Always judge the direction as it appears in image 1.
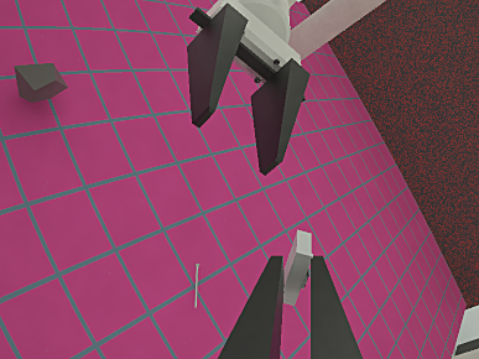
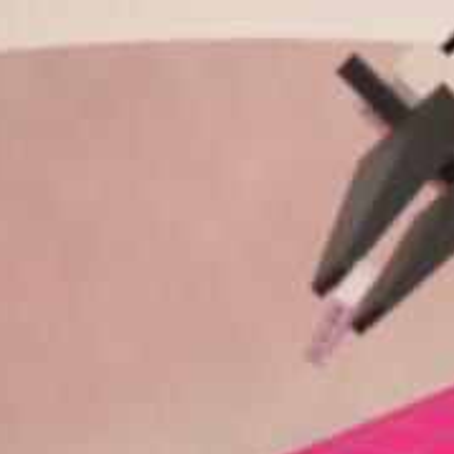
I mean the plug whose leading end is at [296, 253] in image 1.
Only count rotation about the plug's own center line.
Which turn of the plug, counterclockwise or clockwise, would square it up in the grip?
Counterclockwise
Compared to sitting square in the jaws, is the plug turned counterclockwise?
No
